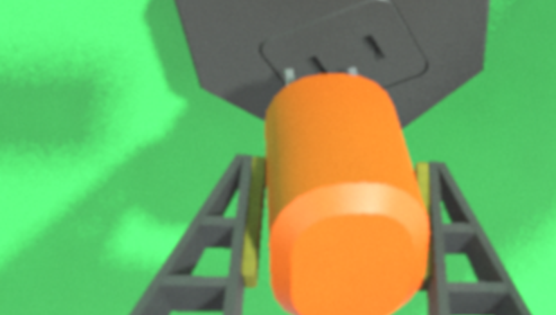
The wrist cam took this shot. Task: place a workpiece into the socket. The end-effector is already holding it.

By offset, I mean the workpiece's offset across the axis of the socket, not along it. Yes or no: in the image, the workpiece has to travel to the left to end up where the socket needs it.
No
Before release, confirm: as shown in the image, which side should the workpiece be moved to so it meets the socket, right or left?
Right
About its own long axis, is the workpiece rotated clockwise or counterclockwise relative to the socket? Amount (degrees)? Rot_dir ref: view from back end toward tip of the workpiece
clockwise, 29 degrees
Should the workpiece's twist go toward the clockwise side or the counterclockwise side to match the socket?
counterclockwise
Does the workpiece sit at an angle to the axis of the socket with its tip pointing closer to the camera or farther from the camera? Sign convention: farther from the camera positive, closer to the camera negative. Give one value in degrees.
15
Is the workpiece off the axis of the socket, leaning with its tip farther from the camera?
yes
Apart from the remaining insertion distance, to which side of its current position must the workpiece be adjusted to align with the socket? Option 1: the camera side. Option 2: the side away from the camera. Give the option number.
1
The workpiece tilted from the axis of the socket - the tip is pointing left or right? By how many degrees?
left, 5 degrees
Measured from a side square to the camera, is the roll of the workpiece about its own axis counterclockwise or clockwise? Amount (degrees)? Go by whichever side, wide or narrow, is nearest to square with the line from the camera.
clockwise, 9 degrees
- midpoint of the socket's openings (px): (345, 58)
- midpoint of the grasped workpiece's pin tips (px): (320, 81)
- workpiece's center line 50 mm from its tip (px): (348, 247)
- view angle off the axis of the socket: 44 degrees
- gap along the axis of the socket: 4 mm
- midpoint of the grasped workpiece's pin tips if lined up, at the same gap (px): (345, 73)
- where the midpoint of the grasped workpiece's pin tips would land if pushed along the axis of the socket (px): (320, 66)
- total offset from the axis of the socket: 6 mm
